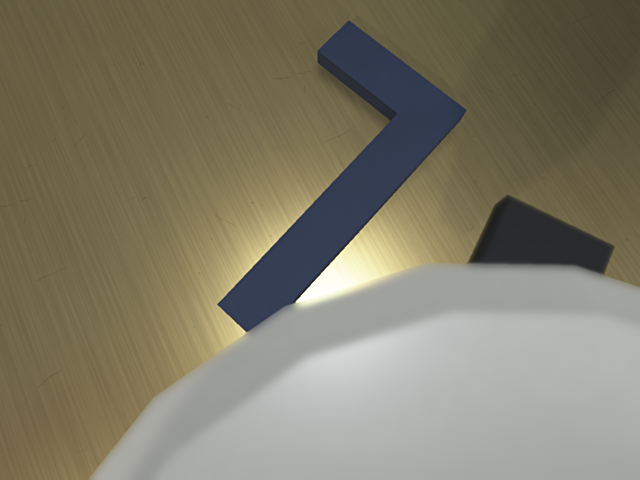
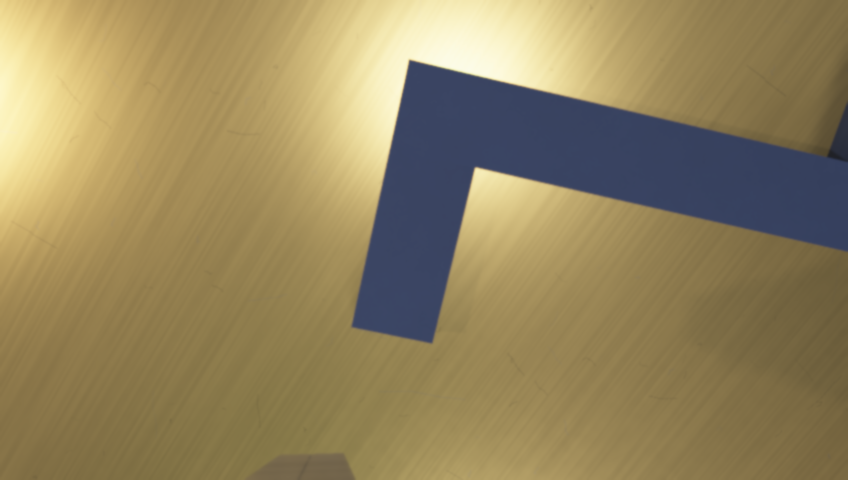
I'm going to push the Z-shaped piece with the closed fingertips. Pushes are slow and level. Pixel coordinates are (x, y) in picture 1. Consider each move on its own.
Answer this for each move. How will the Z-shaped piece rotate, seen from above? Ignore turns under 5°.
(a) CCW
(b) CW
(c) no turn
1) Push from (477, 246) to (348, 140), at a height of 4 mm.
a
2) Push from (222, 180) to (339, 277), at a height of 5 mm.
a
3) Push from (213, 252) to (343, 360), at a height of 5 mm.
a
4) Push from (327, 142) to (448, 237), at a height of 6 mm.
b
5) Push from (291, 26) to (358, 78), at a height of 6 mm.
b
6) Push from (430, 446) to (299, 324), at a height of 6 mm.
b
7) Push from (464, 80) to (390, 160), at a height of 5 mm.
c
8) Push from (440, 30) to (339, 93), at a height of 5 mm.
a
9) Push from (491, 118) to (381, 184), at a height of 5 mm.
a
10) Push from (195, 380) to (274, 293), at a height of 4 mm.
c
